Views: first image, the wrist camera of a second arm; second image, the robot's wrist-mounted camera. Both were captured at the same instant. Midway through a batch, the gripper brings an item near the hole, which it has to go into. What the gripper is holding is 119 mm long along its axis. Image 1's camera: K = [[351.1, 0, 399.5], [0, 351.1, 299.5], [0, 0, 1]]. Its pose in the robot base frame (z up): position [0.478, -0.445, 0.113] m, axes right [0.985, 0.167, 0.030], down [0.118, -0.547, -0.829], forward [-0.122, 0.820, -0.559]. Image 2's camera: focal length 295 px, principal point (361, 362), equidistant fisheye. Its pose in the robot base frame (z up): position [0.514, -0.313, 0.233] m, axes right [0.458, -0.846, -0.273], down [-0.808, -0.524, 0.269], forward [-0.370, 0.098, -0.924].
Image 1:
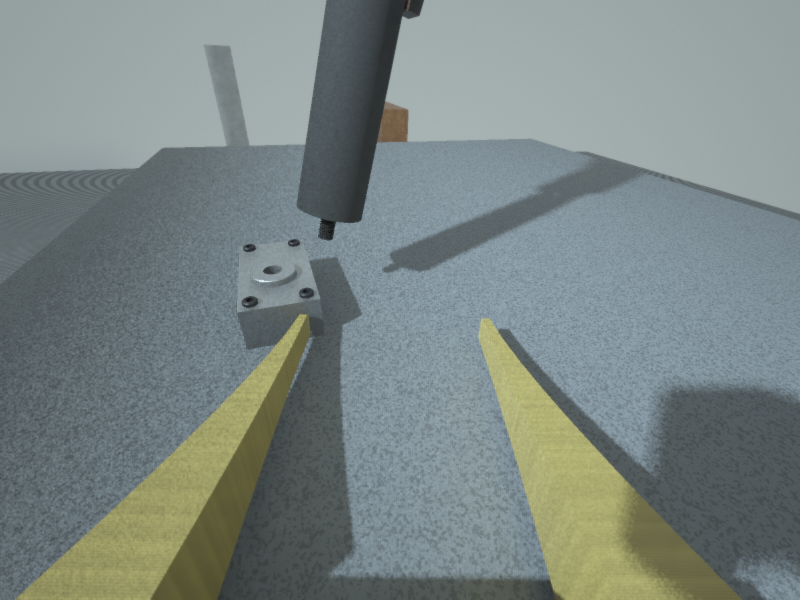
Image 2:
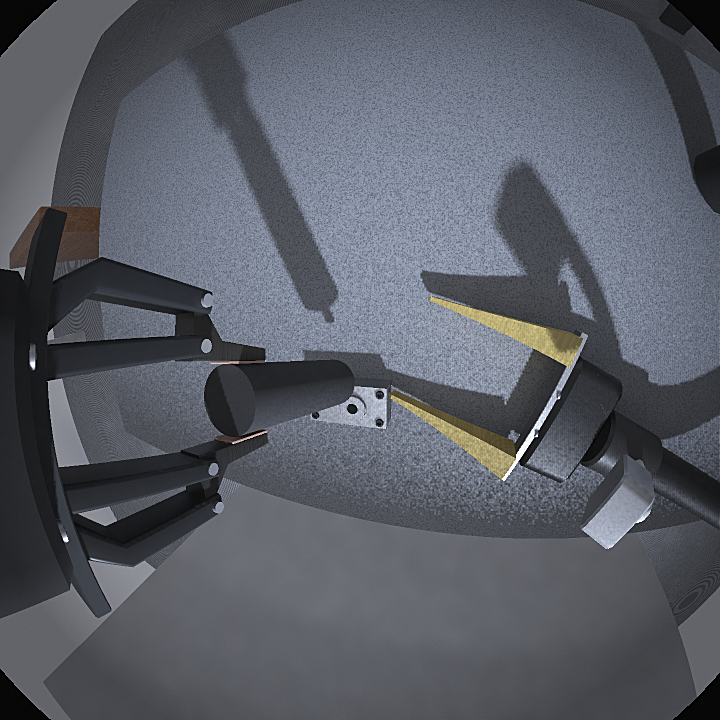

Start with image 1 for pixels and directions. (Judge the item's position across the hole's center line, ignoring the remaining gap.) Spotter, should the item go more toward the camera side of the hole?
Yes
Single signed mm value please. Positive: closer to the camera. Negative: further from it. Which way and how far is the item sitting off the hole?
-6
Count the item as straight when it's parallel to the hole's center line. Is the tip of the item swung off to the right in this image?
No.
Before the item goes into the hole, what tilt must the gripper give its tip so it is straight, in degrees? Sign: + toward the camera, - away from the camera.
-4°
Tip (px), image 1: (325, 237)
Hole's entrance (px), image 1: (272, 269)
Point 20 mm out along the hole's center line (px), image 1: (265, 232)
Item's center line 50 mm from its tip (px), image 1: (343, 133)
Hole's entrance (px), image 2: (352, 409)
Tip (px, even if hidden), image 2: (340, 381)
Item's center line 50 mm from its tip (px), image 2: (308, 386)
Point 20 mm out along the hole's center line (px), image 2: (344, 419)
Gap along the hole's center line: 12 mm
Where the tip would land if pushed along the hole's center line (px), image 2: (345, 376)
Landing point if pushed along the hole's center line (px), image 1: (327, 258)
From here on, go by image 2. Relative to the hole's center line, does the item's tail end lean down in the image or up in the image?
Up
